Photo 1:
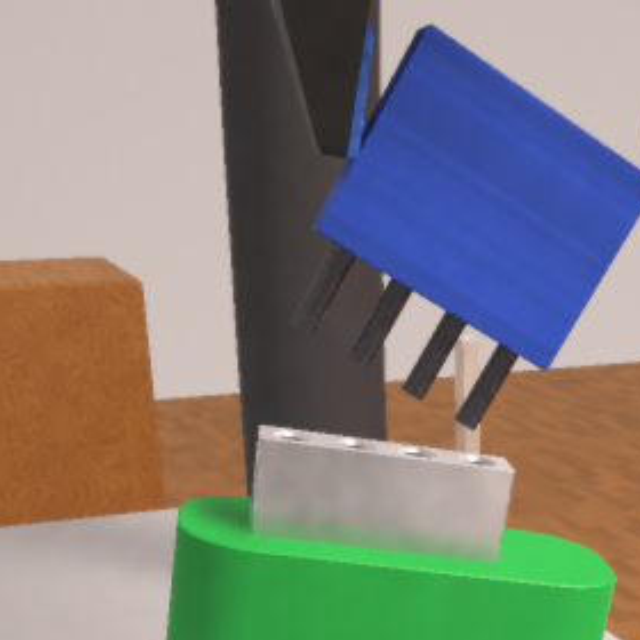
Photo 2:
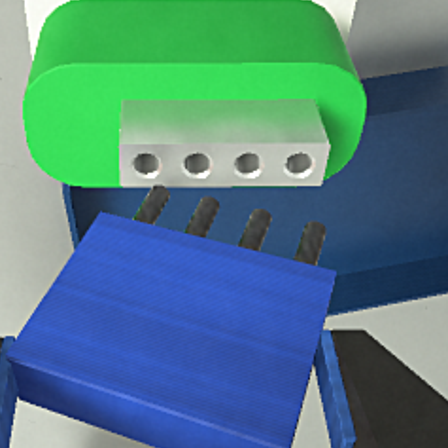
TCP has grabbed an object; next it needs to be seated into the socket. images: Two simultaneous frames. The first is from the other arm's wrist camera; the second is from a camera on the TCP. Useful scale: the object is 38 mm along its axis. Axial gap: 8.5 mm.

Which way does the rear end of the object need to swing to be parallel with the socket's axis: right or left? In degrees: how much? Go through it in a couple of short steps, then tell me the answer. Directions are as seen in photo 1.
Leading end at [385, 378]
30 mm back along its center line: [507, 164]
If it were straight, that would be at [420, 128]
The difference has a component of 91.6 px right
At about 8.3 px/mm, that's 91.6 / 8.3 = 11.0 mm
Its rear end leans asin(11.0 / 30) = 22° that way, so its leading end points left
So: left, 22°
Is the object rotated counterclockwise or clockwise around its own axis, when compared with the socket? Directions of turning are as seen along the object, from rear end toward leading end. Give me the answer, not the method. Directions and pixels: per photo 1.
counterclockwise
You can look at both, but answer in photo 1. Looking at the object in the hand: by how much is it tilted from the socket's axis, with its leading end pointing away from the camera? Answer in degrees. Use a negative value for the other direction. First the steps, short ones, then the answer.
If it were straight, the object would be seen about 81° from end-on
It's seen about 85° from end-on
Its rear end leans 85 - 81 = 4° away from the camera, so its leading end points towards the camera
So: -4
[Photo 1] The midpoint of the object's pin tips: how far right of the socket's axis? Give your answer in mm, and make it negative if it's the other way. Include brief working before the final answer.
Leading end at [385, 378], socket at [387, 448]
Gap along the axis ≈ 8.5 mm
Pushed straight in, it lands at [375, 444]
Its miss has a component of 12.0 px left
Scale that way ≈ 7.81 px/mm
Offset = 12.0 / 7.81 = 1.5 mm
So: -1.5
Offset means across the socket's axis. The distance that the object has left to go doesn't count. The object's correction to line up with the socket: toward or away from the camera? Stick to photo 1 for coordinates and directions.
Toward
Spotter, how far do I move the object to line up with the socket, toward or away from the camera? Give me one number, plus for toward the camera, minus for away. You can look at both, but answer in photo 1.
+1.6 mm
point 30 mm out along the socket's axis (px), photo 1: [422, 205]
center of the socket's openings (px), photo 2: [222, 165]
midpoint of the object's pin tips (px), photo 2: [235, 210]
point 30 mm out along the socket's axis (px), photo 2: [242, 316]
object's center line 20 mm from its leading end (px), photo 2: [191, 307]
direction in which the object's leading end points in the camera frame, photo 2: [0.36, -0.65, 0.67]
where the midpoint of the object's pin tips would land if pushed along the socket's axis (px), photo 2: [230, 174]
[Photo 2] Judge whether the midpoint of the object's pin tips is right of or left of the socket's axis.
right
